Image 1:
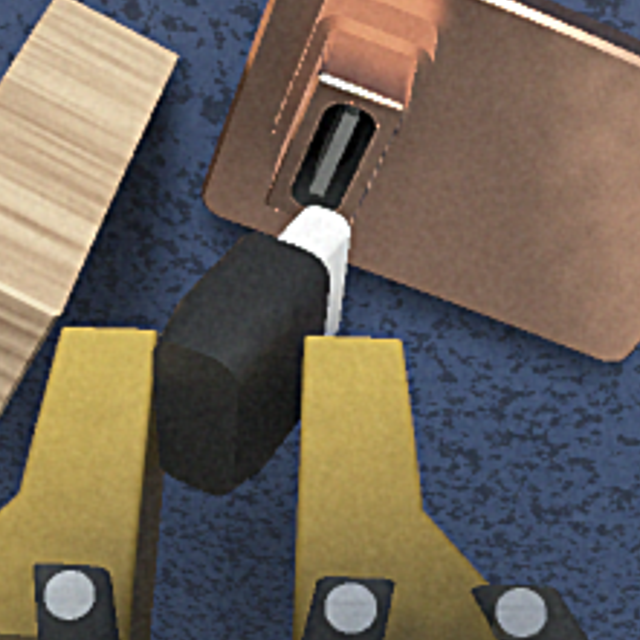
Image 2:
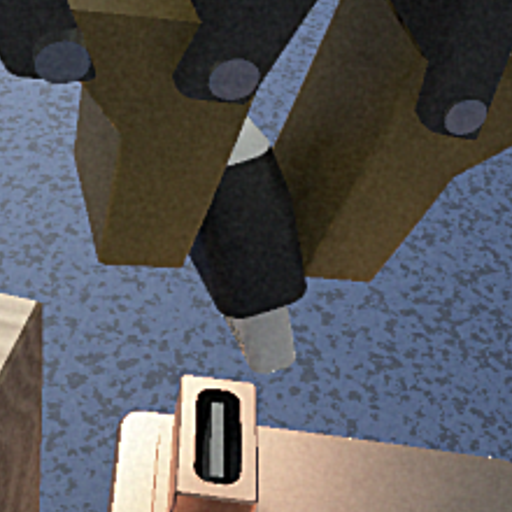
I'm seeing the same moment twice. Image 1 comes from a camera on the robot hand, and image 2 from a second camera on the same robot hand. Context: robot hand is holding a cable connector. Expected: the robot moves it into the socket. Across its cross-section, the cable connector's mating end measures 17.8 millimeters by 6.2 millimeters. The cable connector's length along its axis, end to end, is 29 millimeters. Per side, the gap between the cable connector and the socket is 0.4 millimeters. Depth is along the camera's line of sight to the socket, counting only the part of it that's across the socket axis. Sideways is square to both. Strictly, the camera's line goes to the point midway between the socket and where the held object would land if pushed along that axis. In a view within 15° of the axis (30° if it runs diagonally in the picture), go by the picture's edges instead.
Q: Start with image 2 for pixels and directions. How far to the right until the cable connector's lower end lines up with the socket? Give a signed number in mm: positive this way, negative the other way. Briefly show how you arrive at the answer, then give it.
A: Tip at (256, 331), socket at (218, 434)
Gap along the axis ≈ 19.9 mm
Pushed straight in, it lands at (233, 436)
Its miss has a component of 15.0 px to the right
Scale that way ≈ 6.87 px/mm
Offset = 15.0 / 6.87 = 2.2 mm
So: -2.2

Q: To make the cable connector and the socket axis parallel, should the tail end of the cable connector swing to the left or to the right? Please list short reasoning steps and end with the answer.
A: Tip at (256, 331)
20 mm back along its center line: (226, 197)
If it were straight, that would be at (280, 201)
The difference has a component of 53.4 px to the left
At about 8.5 px/mm, that's 53.4 / 8.5 = 6.3 mm
Its tail end leans asin(6.3 / 20) = 18° that way, so its tip points to the right
So: Right

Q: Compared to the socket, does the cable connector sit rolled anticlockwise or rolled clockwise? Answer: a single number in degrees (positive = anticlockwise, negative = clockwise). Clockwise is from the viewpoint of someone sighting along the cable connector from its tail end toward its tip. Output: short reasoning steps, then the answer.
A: Across its tip, its midline runs from (234, 338) to (278, 324)
Matched to the socket, that would run from (233, 334) to (279, 328)
So it's rolled about 16° anticlockwise
So: 16

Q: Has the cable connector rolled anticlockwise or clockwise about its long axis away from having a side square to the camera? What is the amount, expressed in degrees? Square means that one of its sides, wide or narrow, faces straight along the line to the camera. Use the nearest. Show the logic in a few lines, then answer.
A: Across its tip, its midline runs from (234, 338) to (278, 324)
Square to the camera, that would run from (233, 335) to (279, 327)
So it's rolled about 11° anticlockwise
So: 11° anticlockwise

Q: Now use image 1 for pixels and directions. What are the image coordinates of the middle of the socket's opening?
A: (332, 159)

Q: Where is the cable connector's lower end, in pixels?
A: (321, 272)

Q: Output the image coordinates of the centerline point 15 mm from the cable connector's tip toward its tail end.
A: (259, 344)

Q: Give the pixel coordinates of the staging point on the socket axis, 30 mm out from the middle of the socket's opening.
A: (286, 328)

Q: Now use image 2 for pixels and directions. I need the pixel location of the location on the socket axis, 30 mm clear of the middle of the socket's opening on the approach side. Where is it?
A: (250, 267)

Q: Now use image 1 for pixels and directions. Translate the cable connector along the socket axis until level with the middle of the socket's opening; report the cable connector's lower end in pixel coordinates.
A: (348, 165)
